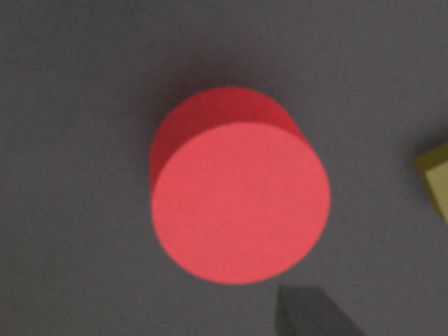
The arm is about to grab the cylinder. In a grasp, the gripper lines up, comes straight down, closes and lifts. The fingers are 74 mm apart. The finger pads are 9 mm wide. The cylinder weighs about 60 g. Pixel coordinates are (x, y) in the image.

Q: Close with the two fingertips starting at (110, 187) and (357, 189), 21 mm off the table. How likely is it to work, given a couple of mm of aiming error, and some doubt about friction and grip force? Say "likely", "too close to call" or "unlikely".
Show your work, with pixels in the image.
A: Way in: clear.
The fingers overlap it by 13 mm from their tips.
Width at the pads: 49 mm
Once gripped, the pads press on it head-on.
Weight: about 60 g
Center of mass: (232, 183), 0 mm horizontally from the middle of where it's gripped
The pads can hold that.
Answer: likely
